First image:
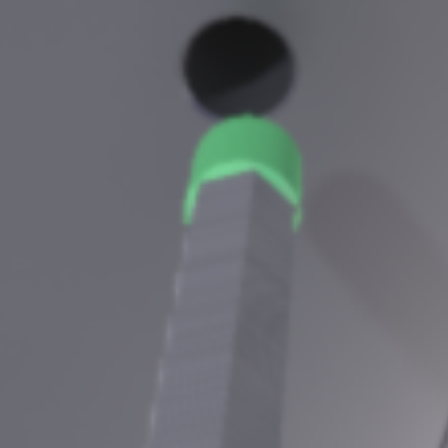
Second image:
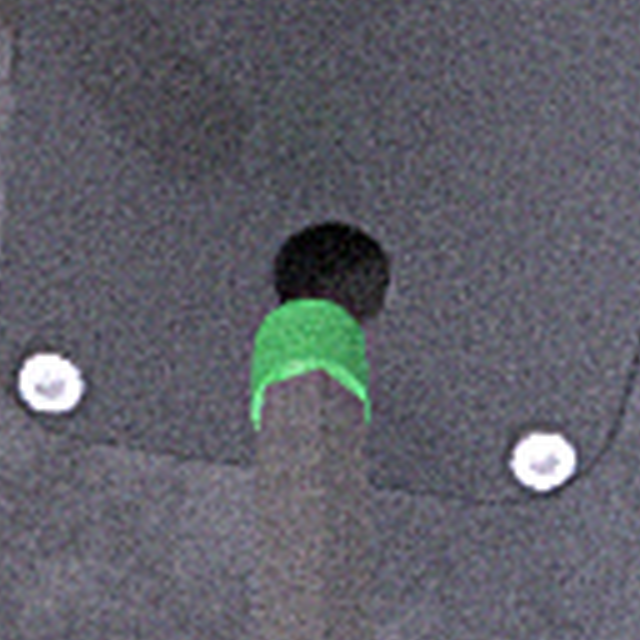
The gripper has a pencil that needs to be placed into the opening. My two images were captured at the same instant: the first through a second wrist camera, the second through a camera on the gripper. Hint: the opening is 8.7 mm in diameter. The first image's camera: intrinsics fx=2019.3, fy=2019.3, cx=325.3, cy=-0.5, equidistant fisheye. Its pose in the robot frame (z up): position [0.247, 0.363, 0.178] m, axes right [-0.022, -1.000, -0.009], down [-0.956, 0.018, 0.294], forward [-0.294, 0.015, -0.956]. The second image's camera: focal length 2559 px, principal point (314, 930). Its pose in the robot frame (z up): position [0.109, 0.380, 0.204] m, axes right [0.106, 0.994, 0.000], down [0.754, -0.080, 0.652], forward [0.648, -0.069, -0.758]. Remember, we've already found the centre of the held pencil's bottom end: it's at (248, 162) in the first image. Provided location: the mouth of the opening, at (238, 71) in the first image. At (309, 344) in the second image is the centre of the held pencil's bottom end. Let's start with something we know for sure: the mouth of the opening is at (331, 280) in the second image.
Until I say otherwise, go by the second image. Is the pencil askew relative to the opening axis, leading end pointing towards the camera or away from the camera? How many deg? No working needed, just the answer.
0.2° away

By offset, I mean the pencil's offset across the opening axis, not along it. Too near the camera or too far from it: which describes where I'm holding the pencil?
Too near the camera.

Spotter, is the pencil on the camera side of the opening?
Yes

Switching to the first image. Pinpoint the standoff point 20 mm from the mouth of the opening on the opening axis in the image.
(223, 166)

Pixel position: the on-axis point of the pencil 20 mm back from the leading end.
(233, 280)

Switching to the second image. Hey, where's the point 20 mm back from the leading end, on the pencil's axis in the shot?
(310, 493)

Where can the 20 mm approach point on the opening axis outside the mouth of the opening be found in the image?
(332, 415)

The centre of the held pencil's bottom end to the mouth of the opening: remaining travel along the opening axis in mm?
13.7 mm

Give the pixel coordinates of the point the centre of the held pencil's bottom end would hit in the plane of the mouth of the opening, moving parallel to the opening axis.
(310, 254)

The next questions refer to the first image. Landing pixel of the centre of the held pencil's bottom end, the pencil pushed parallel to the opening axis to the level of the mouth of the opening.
(256, 97)
